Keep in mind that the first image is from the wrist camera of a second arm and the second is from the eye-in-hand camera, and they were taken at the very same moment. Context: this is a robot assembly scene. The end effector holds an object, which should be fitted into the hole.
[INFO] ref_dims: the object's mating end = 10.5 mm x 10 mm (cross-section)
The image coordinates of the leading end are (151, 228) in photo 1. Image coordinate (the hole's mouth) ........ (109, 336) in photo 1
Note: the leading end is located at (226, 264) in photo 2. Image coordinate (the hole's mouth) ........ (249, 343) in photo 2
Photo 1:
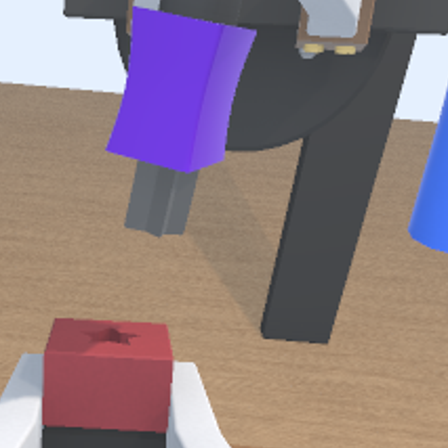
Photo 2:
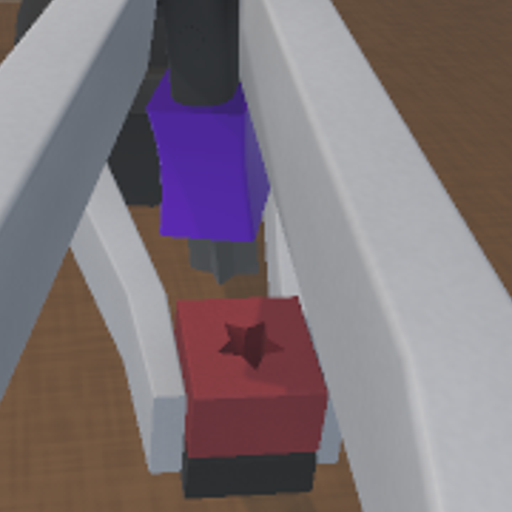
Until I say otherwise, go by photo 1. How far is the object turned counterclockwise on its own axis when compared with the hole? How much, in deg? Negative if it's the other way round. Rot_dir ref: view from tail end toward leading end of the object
-21
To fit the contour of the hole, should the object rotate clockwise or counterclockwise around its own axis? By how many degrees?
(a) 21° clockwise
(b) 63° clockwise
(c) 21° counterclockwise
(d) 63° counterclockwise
c
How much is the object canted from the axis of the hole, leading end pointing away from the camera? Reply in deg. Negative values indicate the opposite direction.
5
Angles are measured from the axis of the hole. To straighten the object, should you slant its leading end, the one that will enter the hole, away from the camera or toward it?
toward
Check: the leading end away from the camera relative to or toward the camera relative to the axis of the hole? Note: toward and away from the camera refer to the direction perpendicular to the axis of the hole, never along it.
Away
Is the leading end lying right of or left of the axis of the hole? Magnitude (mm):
Right, 5.8 mm
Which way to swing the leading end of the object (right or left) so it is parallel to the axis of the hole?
Right
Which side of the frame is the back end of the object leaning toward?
Right
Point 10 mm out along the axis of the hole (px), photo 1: (113, 279)
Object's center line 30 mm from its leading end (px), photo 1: (195, 32)
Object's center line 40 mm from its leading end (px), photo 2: (206, 23)
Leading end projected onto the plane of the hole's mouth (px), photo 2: (216, 355)
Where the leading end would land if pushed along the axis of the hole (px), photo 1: (143, 334)
